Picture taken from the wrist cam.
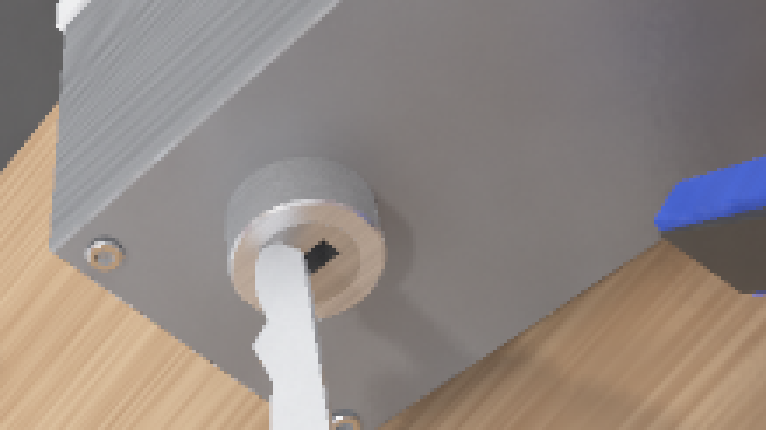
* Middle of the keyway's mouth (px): (307, 264)
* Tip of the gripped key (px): (273, 252)
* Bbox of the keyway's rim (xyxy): [275, 238, 340, 289]
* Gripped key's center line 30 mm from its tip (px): (296, 426)
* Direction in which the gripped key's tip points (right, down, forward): [0.00, -0.65, 0.76]
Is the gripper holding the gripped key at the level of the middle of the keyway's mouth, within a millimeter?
Yes
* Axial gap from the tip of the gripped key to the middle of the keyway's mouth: 0.2 mm
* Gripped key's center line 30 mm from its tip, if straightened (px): (297, 422)
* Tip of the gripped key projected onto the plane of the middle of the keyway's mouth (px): (273, 251)
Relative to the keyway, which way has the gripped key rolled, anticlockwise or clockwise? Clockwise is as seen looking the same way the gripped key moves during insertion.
Clockwise
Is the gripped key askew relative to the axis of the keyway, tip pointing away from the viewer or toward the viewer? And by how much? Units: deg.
Toward, 1°
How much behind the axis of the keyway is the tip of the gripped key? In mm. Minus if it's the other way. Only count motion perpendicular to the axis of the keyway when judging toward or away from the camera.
-3.0
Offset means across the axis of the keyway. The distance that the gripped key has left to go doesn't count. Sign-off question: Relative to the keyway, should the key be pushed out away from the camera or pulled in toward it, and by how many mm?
Out away from the camera, 3.0 mm
